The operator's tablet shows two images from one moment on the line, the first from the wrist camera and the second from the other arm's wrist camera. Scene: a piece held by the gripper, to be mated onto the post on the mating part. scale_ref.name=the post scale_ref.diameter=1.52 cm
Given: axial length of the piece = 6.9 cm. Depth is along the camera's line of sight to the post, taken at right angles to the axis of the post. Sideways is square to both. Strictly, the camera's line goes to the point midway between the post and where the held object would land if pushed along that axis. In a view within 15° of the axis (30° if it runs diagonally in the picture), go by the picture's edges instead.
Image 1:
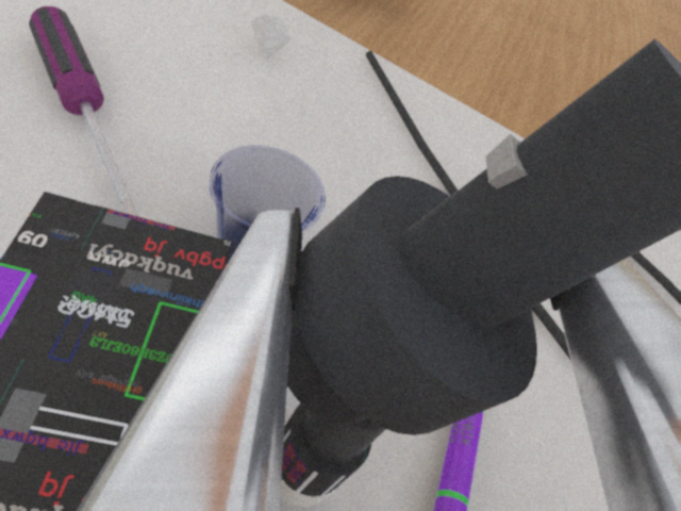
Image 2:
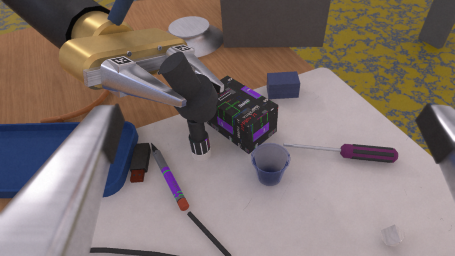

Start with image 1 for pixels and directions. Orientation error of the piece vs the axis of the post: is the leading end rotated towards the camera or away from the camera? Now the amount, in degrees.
towards, 11°

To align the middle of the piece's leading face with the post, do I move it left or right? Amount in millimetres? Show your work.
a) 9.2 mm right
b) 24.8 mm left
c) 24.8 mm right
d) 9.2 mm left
Leading end at (332, 356), post at (369, 388)
Gap along the axis ≈ 4.2 mm
Pushed straight on, it lands at (325, 365)
Its miss has a component of 48.5 px left
Scale that way ≈ 5.3 px/mm
Offset = 48.5 / 5.3 = 9.2 mm
Answer: a
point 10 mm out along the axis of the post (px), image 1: (388, 365)
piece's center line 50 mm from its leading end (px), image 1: (564, 208)
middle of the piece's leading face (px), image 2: (203, 110)
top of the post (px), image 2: (194, 118)
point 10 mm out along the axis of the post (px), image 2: (193, 110)
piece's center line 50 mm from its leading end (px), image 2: (181, 77)
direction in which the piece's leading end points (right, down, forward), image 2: [0.28, 0.47, 0.84]
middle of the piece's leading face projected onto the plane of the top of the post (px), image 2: (204, 114)

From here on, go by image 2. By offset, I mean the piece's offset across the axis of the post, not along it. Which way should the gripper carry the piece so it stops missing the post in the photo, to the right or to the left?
It should carry it to the left.

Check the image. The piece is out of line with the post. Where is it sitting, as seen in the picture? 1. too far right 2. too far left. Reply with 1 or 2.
1

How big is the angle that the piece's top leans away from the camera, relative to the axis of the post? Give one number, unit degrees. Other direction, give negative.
-12

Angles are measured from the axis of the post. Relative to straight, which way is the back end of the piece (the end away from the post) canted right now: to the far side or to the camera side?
Camera side
